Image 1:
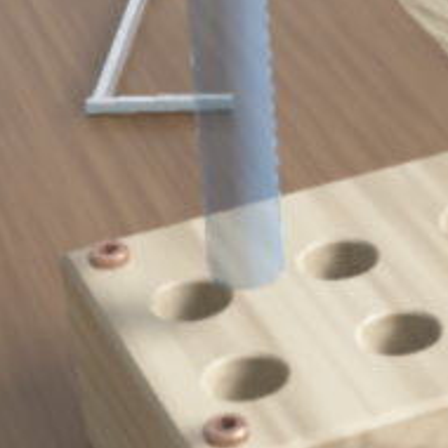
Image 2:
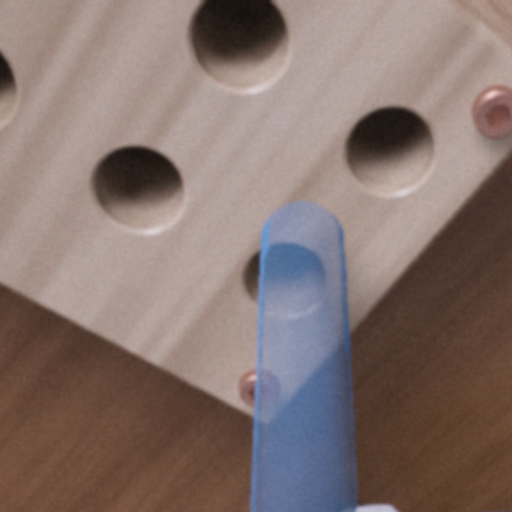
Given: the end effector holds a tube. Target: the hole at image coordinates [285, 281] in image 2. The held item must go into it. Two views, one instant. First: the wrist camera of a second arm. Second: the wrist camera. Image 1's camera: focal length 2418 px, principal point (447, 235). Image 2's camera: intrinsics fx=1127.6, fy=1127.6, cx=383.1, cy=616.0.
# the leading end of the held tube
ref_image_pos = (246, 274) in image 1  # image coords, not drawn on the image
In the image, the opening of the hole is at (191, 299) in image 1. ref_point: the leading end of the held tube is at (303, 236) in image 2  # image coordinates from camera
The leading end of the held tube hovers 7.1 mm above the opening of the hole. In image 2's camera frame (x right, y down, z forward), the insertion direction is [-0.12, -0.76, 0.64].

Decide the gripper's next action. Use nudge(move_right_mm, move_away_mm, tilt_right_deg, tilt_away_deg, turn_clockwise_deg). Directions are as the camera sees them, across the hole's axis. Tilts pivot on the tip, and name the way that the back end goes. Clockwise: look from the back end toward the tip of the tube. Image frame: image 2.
nudge(-2.6, 10.1, 4, 0, 0)
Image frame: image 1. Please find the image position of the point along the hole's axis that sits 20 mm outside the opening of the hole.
(173, 160)
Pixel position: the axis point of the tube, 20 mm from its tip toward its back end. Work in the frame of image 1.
(235, 125)
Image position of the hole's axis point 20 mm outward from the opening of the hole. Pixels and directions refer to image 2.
(296, 385)
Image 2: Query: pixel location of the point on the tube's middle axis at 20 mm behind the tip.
(303, 345)
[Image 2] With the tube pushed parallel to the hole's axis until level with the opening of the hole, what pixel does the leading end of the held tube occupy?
(298, 202)
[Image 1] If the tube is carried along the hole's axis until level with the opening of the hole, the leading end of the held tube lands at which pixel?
(252, 323)
